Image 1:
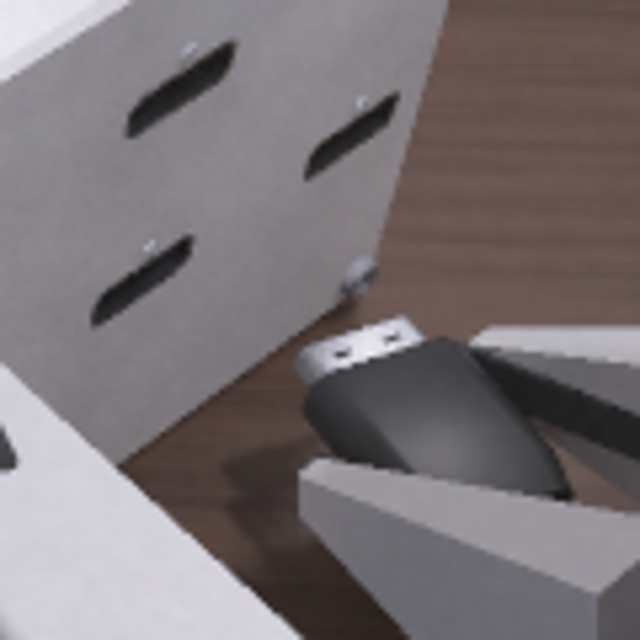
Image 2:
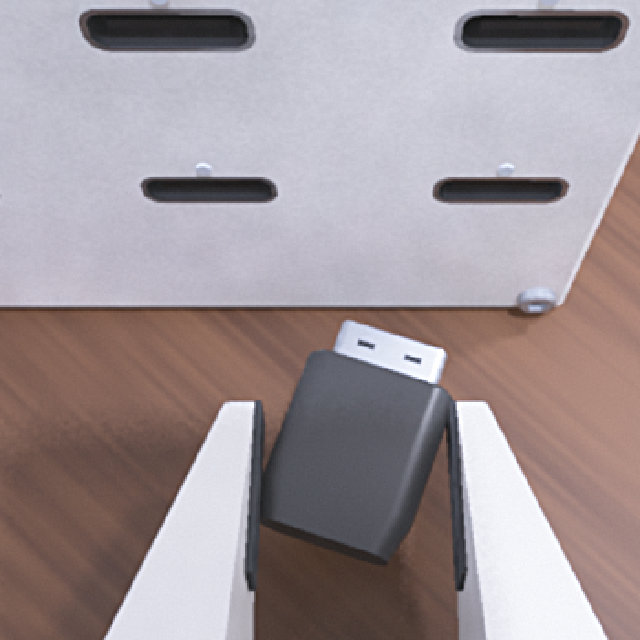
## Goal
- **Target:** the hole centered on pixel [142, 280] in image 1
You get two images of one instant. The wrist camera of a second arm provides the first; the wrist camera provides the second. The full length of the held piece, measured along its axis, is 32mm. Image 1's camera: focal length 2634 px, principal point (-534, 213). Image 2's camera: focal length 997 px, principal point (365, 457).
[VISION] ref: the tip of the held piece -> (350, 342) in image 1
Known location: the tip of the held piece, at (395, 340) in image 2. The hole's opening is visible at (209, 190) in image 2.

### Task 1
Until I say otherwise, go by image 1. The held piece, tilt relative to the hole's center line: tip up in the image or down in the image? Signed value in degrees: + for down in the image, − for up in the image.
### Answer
-14
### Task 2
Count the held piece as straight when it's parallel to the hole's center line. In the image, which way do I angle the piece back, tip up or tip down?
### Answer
Tip down
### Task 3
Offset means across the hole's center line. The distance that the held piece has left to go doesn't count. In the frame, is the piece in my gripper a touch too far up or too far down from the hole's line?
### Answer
up
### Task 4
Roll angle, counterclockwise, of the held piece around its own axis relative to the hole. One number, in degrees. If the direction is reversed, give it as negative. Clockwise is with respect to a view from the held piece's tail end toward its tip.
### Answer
0
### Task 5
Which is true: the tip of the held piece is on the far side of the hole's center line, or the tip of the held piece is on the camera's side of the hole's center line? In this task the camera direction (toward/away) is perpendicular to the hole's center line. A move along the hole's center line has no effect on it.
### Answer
far side
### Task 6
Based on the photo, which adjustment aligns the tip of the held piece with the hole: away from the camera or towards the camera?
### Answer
towards
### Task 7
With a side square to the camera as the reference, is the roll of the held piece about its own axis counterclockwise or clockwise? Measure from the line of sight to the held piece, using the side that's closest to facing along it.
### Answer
clockwise
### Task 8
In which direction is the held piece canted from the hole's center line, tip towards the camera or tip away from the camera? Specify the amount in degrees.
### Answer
13° away
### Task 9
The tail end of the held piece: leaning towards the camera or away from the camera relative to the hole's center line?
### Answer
towards
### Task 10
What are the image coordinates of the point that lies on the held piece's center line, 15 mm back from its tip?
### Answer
(419, 425)
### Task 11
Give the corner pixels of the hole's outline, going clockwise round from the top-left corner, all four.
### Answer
(97, 298), (192, 233), (185, 262), (92, 327)
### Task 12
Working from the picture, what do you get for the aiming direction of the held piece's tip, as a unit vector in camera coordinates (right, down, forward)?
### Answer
[-0.33, -0.64, 0.69]
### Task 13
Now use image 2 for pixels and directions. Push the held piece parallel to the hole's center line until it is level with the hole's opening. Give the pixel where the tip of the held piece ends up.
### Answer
(393, 250)
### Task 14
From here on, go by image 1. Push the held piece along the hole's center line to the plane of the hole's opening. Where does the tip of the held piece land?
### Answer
(257, 278)
